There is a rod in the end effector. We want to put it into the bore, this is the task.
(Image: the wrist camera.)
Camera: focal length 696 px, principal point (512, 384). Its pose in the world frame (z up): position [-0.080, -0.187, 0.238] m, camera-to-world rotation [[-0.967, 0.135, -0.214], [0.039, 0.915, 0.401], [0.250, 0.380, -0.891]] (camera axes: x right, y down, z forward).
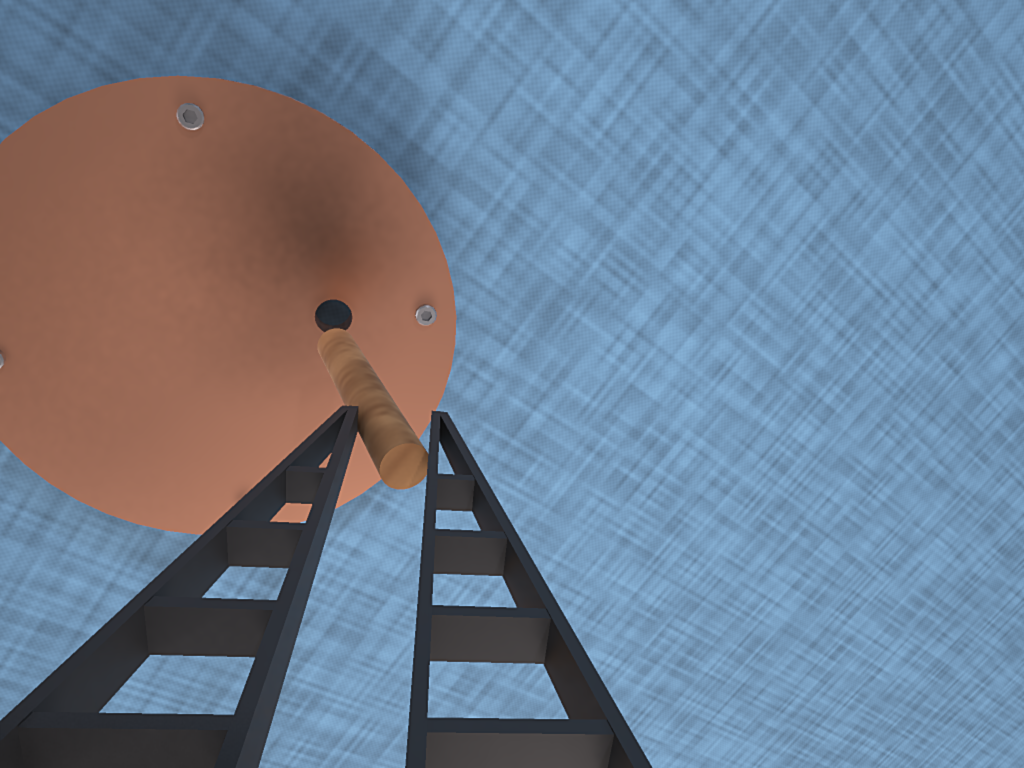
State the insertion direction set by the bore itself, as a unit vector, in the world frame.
[0.00, 0.00, -1.00]
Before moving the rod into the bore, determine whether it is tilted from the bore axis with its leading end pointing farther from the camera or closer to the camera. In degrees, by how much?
Closer, 1°
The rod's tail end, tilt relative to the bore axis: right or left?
Right
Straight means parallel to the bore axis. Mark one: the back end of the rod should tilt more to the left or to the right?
left
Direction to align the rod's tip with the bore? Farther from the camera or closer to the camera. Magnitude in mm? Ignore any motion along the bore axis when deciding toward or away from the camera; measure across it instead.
Closer, 3.1 mm
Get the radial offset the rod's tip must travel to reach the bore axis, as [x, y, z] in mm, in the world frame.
[-0.2, -3.1, 0.0]
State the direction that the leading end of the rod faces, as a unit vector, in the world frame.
[0.16, -0.03, -0.99]
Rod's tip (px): (336, 345)
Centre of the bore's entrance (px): (333, 317)
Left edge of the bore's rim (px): (314, 318)
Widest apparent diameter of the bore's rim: 38 px
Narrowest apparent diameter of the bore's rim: 35 px
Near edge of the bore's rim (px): (332, 299)
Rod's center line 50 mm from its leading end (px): (392, 443)
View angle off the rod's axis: 22°
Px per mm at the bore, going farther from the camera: 4.0
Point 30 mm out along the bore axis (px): (336, 360)
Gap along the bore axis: 12.1 mm
